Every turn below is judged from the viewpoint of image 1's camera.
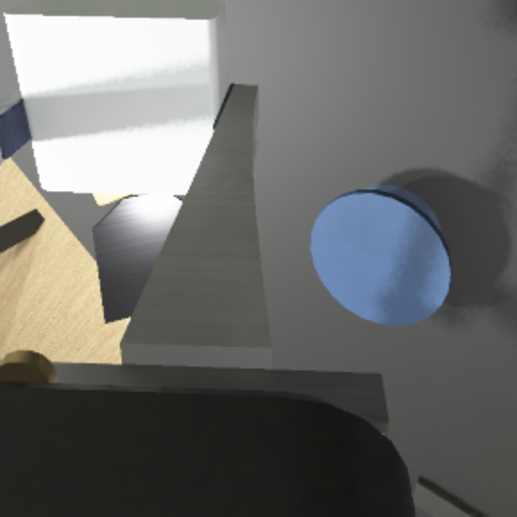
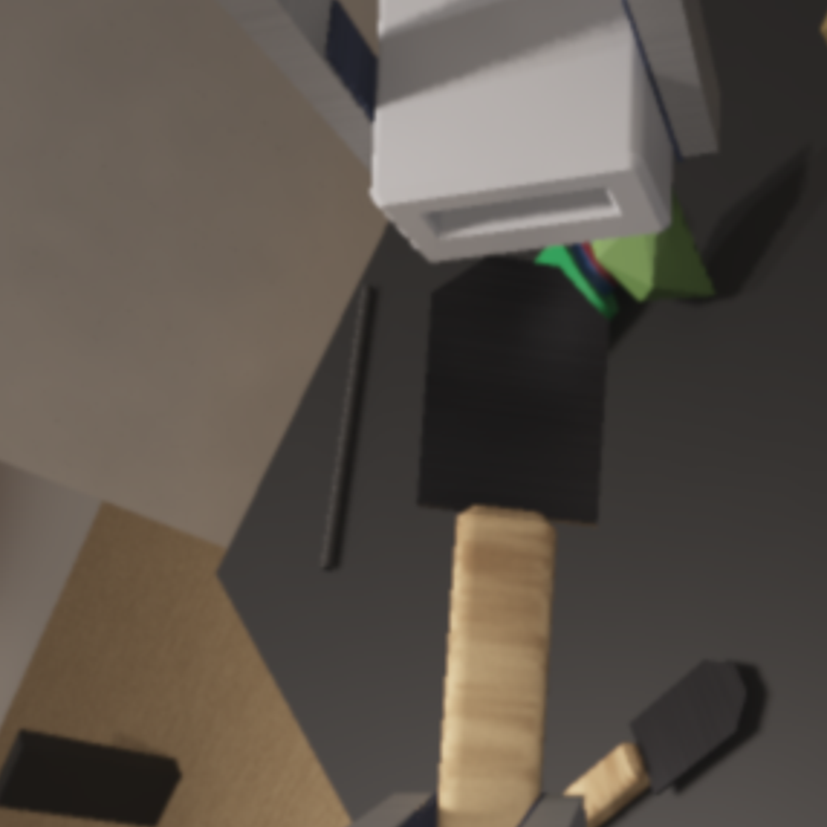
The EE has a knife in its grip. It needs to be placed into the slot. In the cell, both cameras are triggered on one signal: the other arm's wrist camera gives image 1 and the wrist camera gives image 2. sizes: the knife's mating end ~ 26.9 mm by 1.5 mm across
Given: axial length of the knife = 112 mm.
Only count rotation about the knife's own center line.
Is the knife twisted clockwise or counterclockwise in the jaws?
counterclockwise

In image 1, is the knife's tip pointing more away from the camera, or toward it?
toward
